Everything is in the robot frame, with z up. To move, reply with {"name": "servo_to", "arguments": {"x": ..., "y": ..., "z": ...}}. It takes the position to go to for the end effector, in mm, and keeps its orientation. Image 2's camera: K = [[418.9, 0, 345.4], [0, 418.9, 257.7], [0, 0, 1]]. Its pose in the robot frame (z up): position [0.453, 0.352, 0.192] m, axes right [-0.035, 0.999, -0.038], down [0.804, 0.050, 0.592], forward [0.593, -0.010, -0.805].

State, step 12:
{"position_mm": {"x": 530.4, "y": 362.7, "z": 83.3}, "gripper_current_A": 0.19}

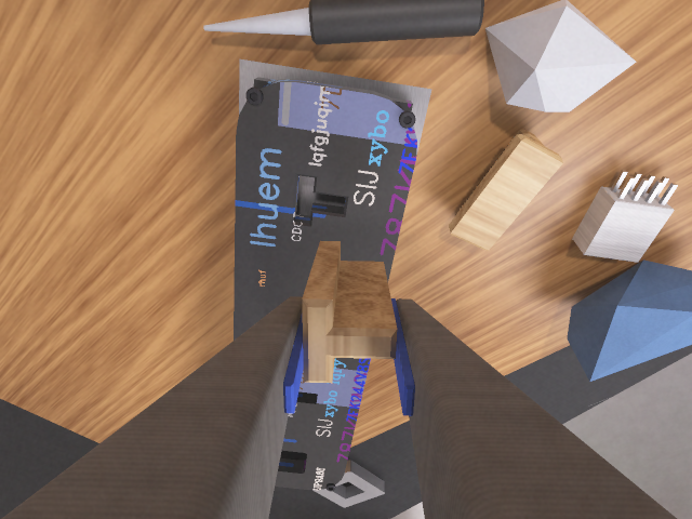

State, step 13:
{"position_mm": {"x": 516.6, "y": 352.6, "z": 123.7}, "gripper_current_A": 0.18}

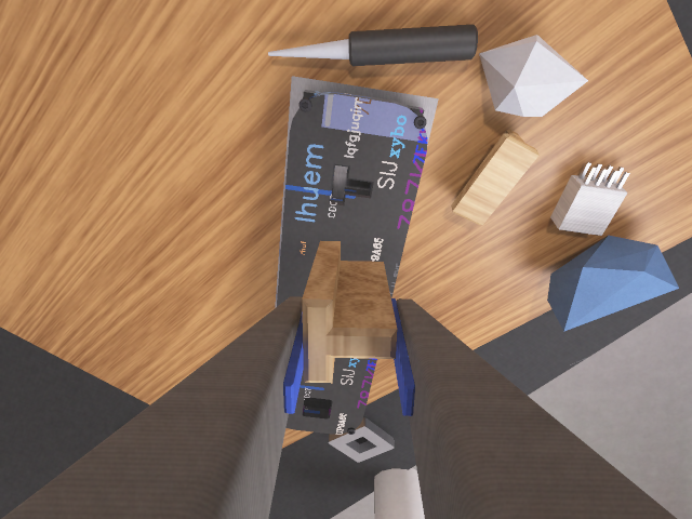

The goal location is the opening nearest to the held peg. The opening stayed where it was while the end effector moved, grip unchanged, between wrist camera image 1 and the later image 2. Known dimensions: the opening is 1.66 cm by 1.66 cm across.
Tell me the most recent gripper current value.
0.18 A

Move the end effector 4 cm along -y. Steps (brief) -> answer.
Now at {"x": 516.6, "y": 352.6, "z": 123.7}
Move by {"x": 0.0, "y": -40.0, "z": 0.0}
x: 516.6 + 0.0 = 516.6
y: 352.6 - 40.0 = 312.6
z: 123.7 + 0.0 = 123.7
Answer: {"name": "servo_to", "arguments": {"x": 516.6, "y": 312.6, "z": 123.7}}

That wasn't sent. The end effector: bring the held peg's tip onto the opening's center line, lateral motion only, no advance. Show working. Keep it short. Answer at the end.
Now at {"x": 516.6, "y": 352.6, "z": 123.7}
Move by {"x": 5.5, "y": -0.5, "z": 0.7}
x: 516.6 + 5.5 = 522.1
y: 352.6 - 0.5 = 352.1
z: 123.7 + 0.7 = 124.4
Answer: {"name": "servo_to", "arguments": {"x": 522.1, "y": 352.1, "z": 124.4}}

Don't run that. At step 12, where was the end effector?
{"x": 530.4, "y": 362.7, "z": 83.3}
